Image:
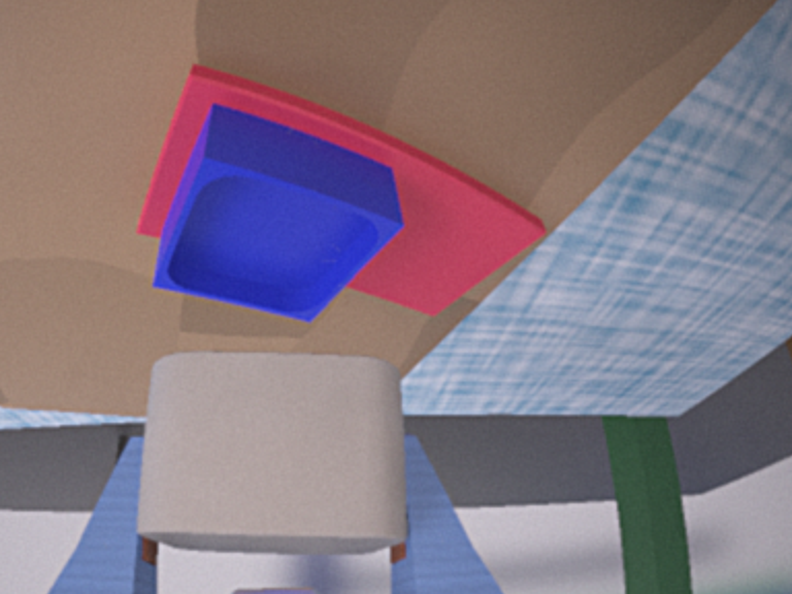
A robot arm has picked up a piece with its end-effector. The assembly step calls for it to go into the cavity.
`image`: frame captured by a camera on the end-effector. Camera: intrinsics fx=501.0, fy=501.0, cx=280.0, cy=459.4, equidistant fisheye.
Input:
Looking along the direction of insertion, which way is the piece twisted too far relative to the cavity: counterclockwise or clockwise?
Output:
counterclockwise
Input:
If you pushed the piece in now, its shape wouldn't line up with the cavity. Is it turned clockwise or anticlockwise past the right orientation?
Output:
It's turned anticlockwise past it.
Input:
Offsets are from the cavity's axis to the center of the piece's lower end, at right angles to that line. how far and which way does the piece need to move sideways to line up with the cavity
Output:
2.3 mm left
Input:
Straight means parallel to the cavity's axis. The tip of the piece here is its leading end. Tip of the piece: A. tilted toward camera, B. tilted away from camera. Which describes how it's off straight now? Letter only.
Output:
A
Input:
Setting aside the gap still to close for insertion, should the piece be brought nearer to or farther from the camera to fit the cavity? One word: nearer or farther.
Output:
farther
